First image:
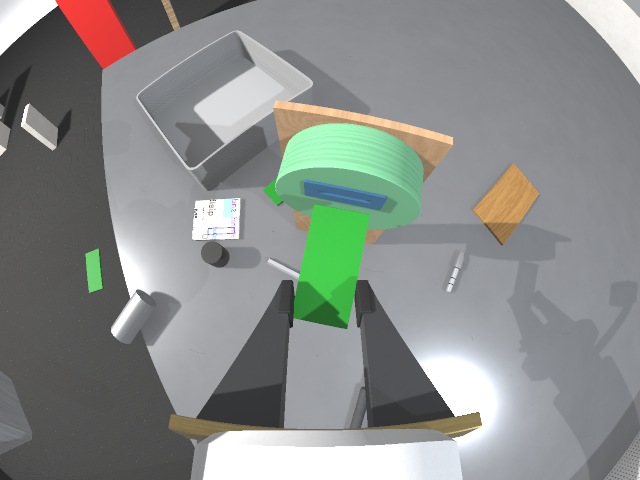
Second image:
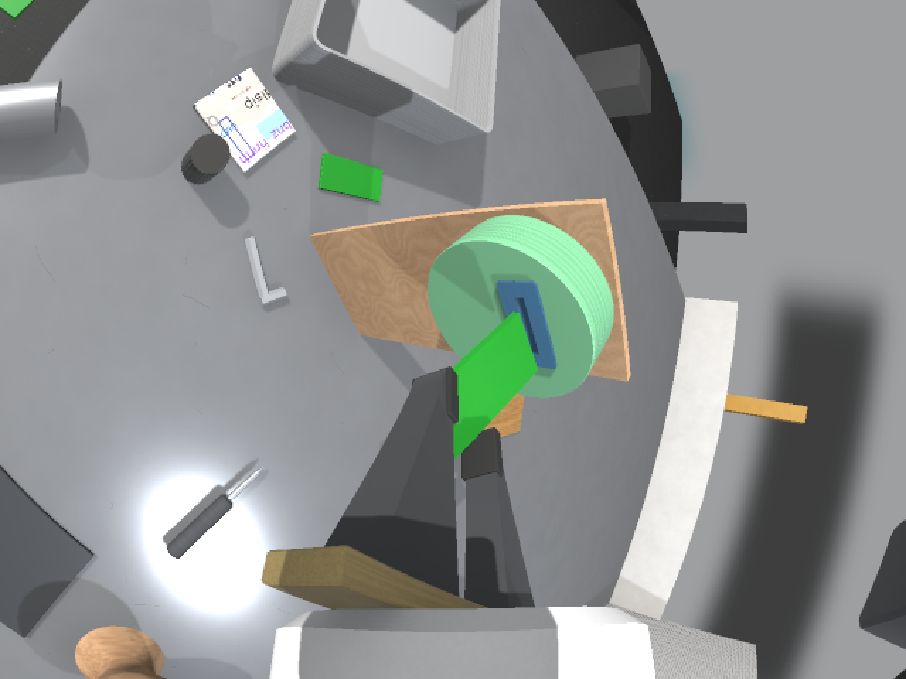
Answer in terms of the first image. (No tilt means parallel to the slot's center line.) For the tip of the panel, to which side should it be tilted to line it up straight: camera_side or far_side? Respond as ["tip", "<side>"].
["tip", "far_side"]
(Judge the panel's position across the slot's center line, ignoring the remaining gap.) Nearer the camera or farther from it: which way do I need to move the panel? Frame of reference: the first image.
Farther from it.
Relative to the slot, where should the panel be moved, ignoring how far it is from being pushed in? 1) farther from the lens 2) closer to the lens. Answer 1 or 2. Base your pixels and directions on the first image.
1
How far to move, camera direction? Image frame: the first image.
4.3 mm away from the camera.
